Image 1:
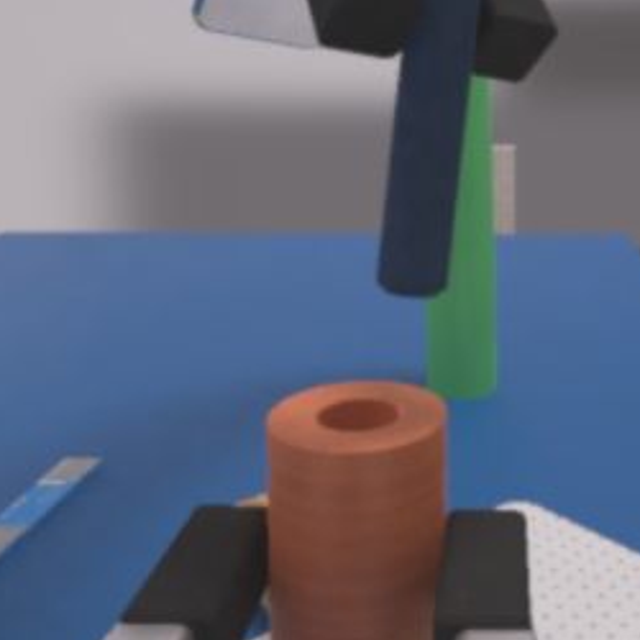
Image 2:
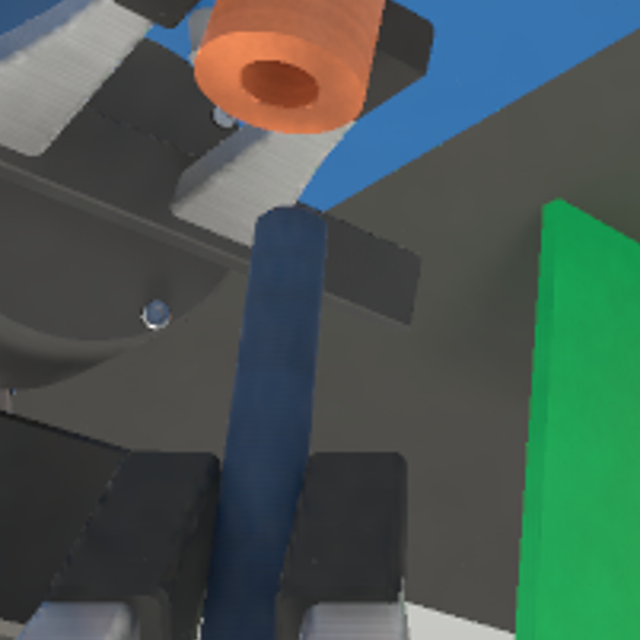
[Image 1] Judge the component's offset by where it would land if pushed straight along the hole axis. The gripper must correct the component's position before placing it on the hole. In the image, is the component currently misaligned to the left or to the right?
To the right
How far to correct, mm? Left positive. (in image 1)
6 mm
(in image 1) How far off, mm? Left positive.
-6 mm
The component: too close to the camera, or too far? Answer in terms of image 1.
Too close
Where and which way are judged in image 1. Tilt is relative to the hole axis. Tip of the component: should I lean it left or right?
Right.
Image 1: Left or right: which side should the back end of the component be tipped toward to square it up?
Left
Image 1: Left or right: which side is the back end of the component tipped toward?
Right
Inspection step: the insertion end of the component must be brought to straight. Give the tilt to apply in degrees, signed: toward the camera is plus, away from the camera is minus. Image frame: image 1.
-2°
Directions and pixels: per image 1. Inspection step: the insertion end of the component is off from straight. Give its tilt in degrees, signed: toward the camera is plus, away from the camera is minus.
2°
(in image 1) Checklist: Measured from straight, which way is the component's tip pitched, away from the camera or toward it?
The tip is pitched 2° toward the camera.
